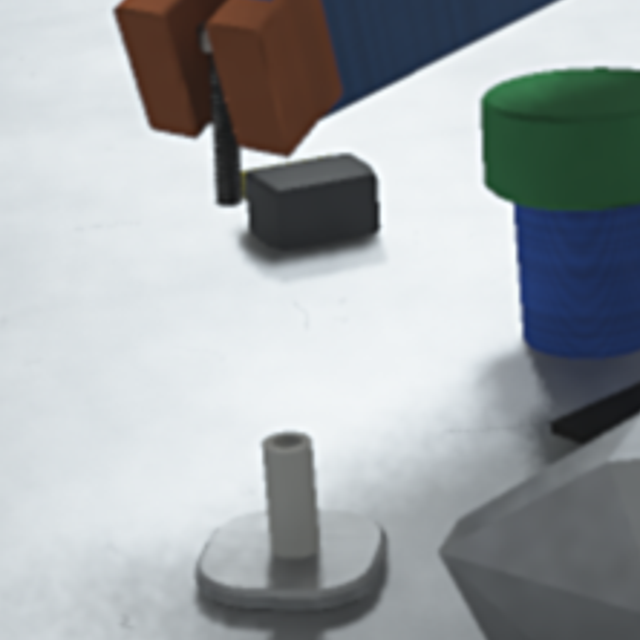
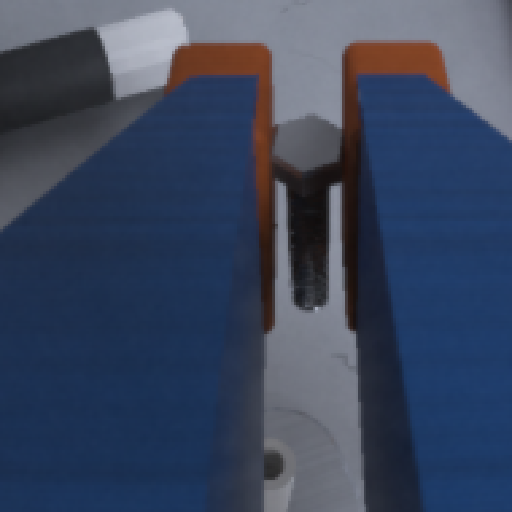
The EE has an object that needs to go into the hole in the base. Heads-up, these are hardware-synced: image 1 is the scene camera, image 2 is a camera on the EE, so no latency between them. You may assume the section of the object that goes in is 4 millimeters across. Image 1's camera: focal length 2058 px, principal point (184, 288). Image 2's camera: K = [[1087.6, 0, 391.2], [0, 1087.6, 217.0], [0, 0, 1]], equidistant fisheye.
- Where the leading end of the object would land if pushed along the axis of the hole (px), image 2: (287, 426)
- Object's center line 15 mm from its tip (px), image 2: (308, 212)
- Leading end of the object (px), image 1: (229, 202)
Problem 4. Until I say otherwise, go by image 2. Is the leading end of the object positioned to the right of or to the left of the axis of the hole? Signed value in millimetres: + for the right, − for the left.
1.8
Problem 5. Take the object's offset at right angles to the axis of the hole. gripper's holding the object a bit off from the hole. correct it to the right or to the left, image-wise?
to the left
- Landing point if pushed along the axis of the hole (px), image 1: (250, 452)
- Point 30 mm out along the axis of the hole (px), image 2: (280, 372)
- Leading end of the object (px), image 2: (309, 296)
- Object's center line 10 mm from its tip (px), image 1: (226, 133)
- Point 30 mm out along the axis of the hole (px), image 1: (271, 242)
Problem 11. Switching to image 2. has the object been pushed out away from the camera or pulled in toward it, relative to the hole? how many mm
pushed out away from the camera, 5.7 mm
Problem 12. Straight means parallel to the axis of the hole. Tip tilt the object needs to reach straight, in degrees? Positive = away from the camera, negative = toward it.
+2°
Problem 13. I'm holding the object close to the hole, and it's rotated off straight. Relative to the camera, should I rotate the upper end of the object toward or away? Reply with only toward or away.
toward
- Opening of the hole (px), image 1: (286, 441)
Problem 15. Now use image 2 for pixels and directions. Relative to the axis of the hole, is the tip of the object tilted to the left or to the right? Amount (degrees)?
5° right
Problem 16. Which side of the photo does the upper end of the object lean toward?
The left.
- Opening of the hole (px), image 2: (267, 464)
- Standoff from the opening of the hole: 37.2 mm
